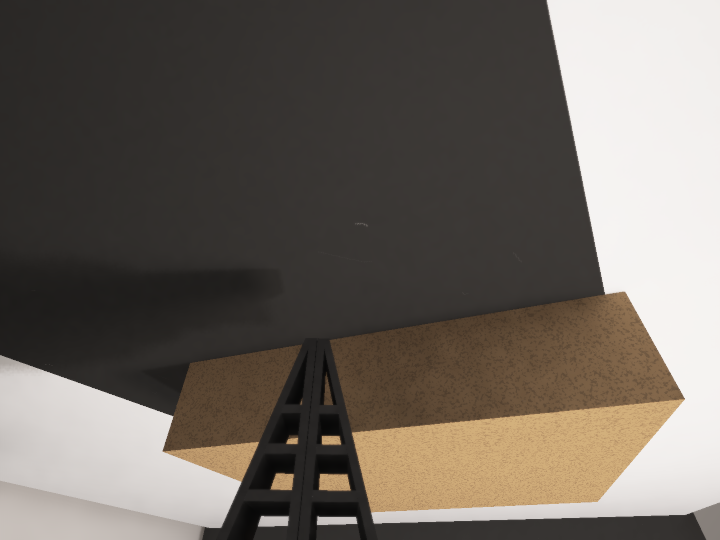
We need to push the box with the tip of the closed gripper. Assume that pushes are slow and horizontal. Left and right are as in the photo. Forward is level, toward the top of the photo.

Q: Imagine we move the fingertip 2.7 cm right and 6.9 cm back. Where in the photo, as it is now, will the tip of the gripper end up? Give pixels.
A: (389, 422)

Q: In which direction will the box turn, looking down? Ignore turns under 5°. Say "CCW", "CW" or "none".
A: none

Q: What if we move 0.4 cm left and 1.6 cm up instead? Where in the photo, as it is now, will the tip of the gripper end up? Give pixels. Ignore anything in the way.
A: (299, 399)

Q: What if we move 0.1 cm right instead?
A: (322, 349)

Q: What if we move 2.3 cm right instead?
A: (390, 349)

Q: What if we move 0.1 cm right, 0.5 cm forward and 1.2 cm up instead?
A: (316, 379)

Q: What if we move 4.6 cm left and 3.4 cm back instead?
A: (207, 391)

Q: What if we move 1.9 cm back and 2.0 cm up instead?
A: (319, 431)

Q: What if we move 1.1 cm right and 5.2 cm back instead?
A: (354, 408)

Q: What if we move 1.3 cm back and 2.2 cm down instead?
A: (325, 313)
